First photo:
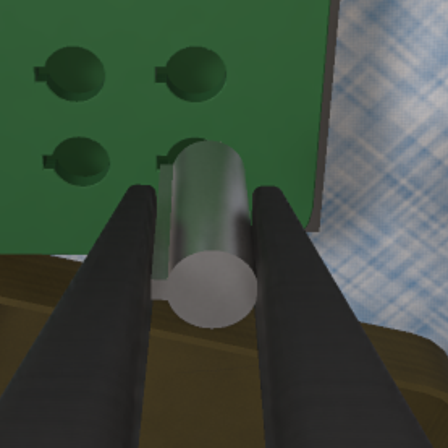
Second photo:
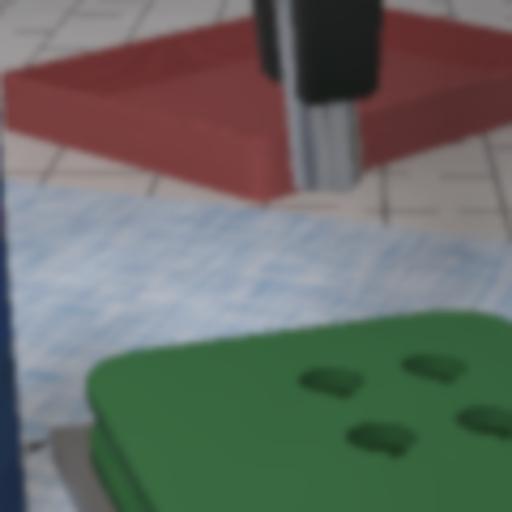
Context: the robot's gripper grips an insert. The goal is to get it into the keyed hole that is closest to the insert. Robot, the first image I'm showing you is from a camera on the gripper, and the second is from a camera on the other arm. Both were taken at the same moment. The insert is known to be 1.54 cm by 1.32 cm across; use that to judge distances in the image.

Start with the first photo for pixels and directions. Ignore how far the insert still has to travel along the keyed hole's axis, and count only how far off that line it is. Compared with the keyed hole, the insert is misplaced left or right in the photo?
Right
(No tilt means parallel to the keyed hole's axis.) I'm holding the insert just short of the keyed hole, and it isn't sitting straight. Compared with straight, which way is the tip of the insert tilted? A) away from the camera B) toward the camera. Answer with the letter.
A
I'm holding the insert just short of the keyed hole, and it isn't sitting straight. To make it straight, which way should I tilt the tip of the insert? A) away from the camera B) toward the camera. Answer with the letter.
B
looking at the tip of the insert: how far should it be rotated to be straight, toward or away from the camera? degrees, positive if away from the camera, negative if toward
-6°
